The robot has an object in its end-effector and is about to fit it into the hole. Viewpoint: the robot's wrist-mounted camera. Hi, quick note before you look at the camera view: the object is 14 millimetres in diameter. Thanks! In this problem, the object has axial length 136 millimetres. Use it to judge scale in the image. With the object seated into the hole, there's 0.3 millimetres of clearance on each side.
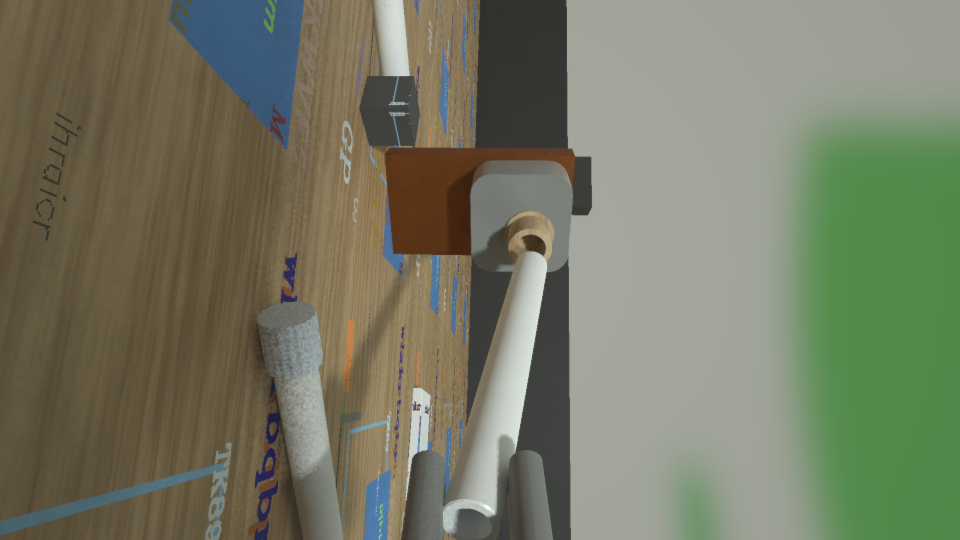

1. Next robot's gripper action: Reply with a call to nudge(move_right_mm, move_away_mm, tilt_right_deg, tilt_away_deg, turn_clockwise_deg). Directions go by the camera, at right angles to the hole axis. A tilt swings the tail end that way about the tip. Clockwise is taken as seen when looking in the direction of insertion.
nudge(0.1, -1.0, 7, 3, 0)
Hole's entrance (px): (530, 248)
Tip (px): (531, 265)
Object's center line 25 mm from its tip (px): (525, 291)
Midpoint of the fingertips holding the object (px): (476, 478)
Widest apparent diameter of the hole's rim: 31 px
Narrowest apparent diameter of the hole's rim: 28 px
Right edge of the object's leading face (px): (547, 265)
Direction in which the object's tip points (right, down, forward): [0.19, -0.42, 0.89]
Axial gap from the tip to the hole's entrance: 15.4 mm
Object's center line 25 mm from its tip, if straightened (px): (533, 294)
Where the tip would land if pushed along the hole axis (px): (530, 250)
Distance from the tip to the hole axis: 1.1 mm
